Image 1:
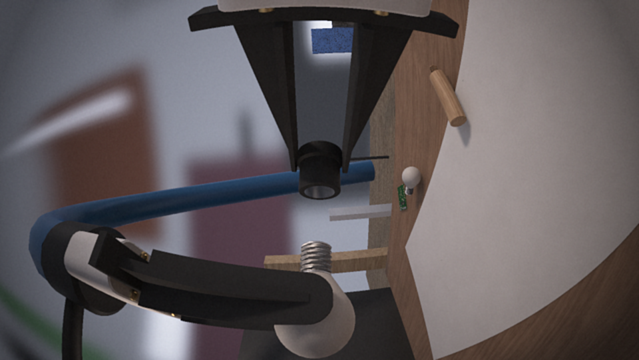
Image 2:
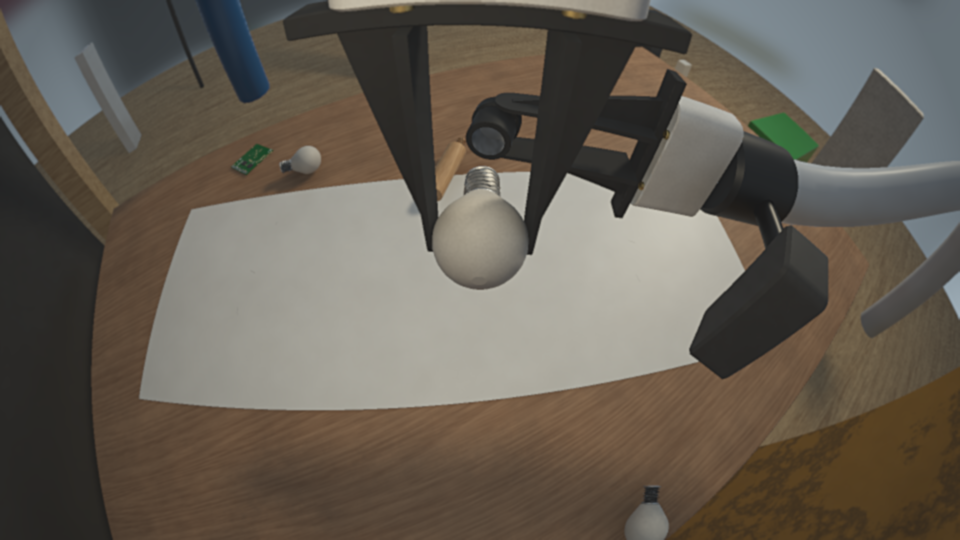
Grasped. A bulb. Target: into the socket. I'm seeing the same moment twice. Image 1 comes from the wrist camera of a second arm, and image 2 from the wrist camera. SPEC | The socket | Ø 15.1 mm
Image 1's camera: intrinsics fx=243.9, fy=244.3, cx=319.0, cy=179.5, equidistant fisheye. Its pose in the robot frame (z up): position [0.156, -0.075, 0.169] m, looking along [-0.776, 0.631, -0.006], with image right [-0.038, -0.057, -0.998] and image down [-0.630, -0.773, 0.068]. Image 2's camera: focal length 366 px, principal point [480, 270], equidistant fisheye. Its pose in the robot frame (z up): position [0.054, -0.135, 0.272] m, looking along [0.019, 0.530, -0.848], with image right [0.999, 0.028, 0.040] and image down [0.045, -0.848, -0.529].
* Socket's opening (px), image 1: [319, 192]
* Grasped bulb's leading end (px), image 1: [316, 246]
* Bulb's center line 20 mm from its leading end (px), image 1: [315, 290]
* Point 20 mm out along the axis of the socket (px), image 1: [319, 231]
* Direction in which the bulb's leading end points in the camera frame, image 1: [0.02, -0.78, 0.63]
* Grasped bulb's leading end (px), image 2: [482, 179]
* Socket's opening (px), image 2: [487, 141]
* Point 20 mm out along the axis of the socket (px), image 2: [476, 166]
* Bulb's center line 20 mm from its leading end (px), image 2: [481, 215]
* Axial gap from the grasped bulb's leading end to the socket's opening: 28.3 mm
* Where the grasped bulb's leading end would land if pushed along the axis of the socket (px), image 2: [497, 141]
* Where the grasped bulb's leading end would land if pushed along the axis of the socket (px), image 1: [317, 188]
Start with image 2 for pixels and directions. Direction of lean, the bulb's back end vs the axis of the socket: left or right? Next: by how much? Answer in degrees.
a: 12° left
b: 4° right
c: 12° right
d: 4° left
c
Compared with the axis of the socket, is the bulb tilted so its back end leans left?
No
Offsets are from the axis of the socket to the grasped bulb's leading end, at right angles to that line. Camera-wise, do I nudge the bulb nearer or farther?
farther
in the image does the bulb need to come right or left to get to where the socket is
left
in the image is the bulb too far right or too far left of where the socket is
too far right
